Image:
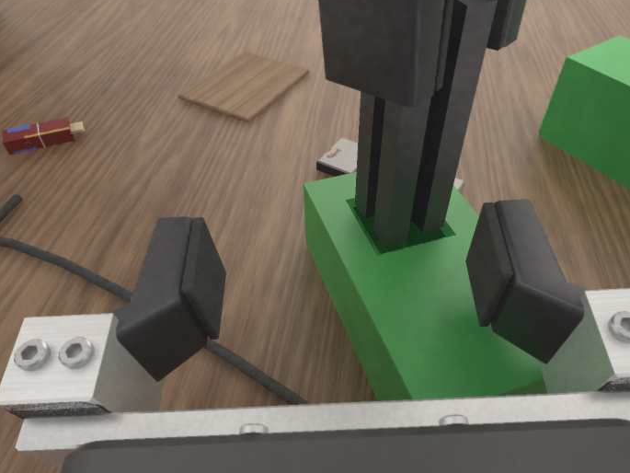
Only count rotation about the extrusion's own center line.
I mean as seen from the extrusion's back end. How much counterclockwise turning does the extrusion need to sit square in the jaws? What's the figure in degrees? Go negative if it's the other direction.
26
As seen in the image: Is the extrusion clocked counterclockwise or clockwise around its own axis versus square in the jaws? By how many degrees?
26 degrees clockwise
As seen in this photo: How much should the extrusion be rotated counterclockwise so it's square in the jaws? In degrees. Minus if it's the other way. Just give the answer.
26
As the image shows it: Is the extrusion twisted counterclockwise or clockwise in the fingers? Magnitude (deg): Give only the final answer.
26 degrees clockwise
